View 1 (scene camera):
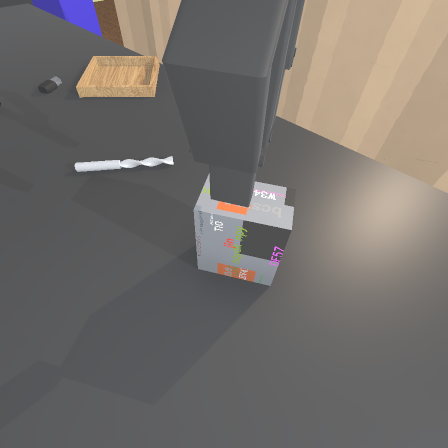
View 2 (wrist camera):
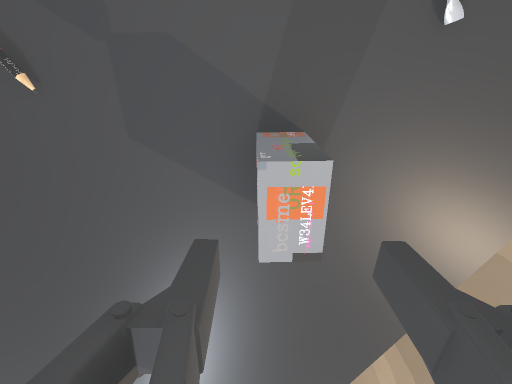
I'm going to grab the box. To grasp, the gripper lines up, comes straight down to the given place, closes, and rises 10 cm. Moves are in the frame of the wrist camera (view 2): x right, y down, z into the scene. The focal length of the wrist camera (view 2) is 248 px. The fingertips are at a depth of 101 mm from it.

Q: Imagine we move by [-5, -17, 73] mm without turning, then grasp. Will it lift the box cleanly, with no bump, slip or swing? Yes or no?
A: Yes
